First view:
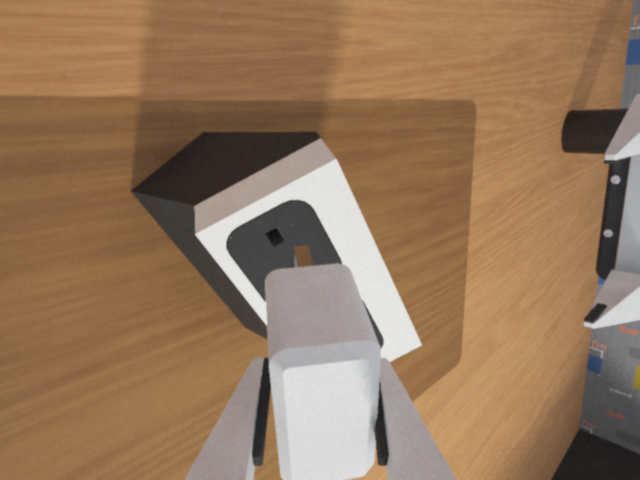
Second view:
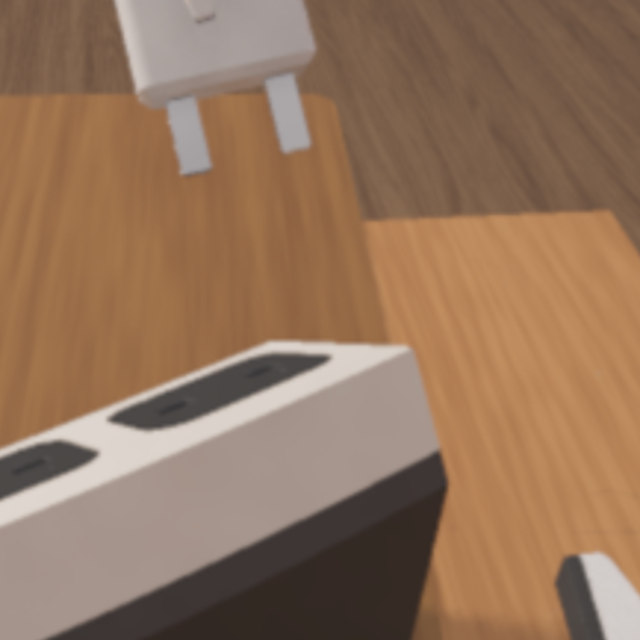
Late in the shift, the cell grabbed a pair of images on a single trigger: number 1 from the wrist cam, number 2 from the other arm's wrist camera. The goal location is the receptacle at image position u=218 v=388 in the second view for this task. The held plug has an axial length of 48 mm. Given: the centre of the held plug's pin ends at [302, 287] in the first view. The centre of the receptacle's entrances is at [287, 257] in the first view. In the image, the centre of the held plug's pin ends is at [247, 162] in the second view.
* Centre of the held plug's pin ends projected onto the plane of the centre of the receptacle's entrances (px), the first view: [277, 213]
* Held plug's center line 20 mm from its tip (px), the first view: [311, 333]
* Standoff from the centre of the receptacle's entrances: 44.6 mm
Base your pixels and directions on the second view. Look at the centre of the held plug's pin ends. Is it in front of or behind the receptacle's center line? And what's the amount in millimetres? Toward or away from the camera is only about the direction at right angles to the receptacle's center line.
Behind, 4.0 mm
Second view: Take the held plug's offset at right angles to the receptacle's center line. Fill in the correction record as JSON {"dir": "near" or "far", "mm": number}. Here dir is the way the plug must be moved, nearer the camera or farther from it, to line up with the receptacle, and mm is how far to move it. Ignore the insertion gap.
{"dir": "near", "mm": 4.0}
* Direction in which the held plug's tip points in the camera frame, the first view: [-0.14, -0.47, 0.87]
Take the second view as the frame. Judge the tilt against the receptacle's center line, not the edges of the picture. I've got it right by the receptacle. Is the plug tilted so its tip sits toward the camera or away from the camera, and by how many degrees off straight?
Tip toward the camera, 6°
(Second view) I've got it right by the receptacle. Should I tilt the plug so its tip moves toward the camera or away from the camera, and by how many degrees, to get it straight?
Tip away from the camera, 6°
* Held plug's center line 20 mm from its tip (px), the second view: [225, 74]
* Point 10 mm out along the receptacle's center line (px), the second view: [204, 344]
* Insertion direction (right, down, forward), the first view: [-0.25, -0.52, 0.82]
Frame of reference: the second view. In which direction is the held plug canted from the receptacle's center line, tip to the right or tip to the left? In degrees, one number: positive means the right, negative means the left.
-4
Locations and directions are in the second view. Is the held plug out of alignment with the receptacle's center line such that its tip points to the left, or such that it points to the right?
Left
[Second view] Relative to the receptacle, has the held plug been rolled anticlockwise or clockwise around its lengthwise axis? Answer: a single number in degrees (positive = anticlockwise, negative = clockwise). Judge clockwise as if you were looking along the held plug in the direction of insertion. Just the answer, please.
-24
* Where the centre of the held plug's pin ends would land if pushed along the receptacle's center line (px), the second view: [305, 357]
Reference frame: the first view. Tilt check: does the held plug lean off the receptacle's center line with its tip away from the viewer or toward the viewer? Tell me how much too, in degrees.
Away, 5 degrees
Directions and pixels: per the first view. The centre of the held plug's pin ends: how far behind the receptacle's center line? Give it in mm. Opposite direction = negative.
-20.6
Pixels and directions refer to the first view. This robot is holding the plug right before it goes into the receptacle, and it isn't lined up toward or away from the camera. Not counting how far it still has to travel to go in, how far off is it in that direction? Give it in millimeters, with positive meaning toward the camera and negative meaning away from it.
+20.6 mm
